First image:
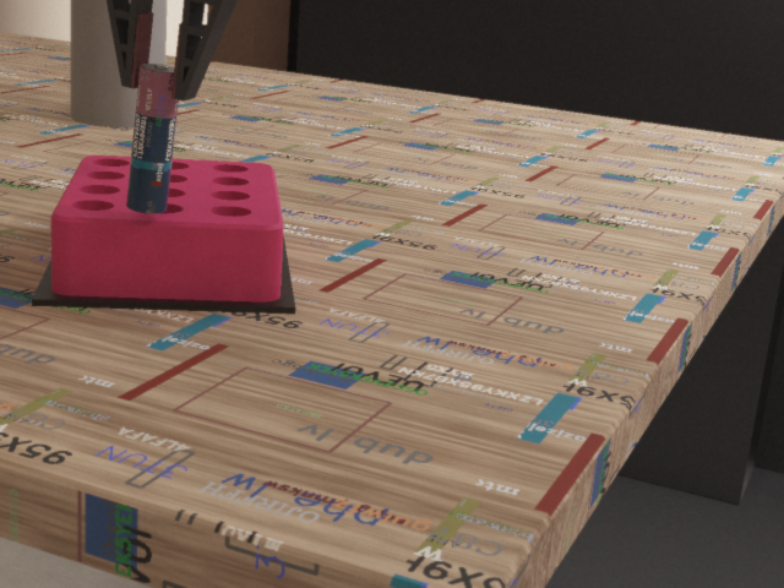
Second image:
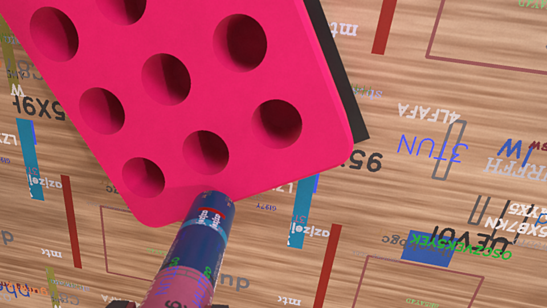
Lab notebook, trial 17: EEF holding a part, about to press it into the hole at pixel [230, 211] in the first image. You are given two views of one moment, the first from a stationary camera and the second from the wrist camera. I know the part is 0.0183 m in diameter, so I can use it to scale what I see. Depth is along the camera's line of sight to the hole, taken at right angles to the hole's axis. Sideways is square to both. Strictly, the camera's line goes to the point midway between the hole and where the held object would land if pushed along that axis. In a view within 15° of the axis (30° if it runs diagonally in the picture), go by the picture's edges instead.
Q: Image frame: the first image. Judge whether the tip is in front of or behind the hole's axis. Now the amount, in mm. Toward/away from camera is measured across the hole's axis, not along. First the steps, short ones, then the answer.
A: The first image: tip at (146, 208), hole at (230, 211)
The second image: tip at (213, 208), hole at (276, 124)
Let g be the gap along the axis, d the offset away from the first image's camera, and s the offset to the right in the first image
s ≈ -39.1 mm
In the first image it looks -0.4 mm out along the axis: 0.97 g + 0.25 d + 0.01 s = -0.4
In the second image it looks -10.1 mm across the axis (right is positive): -0.74 d + 0.67 s = -10.1
Solving: g = 5.6 mm, d = -21.8 mm
=> In front, 21.8 mm
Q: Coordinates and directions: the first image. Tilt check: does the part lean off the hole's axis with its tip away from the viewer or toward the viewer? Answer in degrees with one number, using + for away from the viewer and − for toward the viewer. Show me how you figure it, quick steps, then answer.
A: If it were straight, the part would be seen about 76° from end-on
It's seen about 73° from end-on
Its tail end leans 76 - 73 = 3° toward the viewer, so its tip points away from the viewer
=> 3
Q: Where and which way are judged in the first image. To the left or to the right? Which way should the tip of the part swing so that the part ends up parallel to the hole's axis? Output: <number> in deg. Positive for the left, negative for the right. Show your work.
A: Tip at (146, 208)
50 mm back along its center line: (157, 101)
If it were straight, that would be at (148, 99)
The difference has a component of 9.8 px to the right
At about 2.29 px/mm, that's 9.8 / 2.29 = 4.3 mm
Its tail end leans asin(4.3 / 50) = 5° that way, so its tip points to the left
=> -5
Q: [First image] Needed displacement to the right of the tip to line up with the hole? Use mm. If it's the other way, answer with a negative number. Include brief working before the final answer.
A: Tip at (146, 208), hole at (230, 211)
Gap along the axis ≈ 5.4 mm
Pushed straight in, it lands at (146, 219)
Its miss has a component of 84.2 px to the left
Scale that way ≈ 2.15 px/mm
Offset = 84.2 / 2.15 = 39.2 mm
=> 39.2
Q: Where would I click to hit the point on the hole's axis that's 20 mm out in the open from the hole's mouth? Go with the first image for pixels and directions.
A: (232, 170)
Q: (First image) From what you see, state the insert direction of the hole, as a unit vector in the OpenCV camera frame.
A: [-0.08, 0.95, 0.30]
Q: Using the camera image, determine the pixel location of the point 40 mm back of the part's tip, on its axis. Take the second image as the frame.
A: (187, 278)
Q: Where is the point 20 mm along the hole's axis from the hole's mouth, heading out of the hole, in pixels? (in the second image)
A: (268, 142)
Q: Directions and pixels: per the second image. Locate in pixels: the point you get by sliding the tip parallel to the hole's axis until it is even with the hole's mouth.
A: (217, 202)
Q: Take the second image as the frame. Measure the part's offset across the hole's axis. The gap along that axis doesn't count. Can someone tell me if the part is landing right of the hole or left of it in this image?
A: It's landing left of it.
